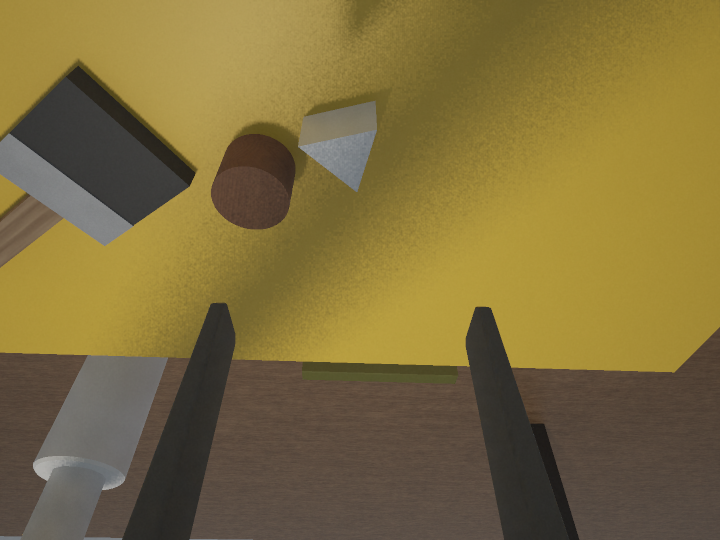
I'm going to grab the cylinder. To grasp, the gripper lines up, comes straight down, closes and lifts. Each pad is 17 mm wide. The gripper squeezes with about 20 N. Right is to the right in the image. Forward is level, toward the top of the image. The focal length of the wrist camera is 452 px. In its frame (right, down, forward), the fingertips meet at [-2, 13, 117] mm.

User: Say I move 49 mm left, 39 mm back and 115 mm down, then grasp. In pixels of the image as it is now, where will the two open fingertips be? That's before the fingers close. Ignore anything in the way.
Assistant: [195, 187] and [319, 190]

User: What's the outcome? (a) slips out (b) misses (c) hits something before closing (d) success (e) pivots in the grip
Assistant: d

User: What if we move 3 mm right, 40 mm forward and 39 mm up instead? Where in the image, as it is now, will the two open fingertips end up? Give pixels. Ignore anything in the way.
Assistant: [133, 362] and [587, 368]

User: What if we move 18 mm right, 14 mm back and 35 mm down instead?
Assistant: [313, 265] and [497, 268]

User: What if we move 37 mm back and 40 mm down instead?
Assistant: [272, 296] and [435, 299]

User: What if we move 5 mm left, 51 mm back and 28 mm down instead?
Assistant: [260, 345] and [421, 347]

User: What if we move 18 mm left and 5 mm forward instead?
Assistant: [155, 308] and [401, 312]

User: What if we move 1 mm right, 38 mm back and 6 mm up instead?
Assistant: [254, 412] and [454, 414]

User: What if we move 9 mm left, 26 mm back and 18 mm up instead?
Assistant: [205, 430] and [433, 432]

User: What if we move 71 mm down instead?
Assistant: [269, 169] and [437, 172]
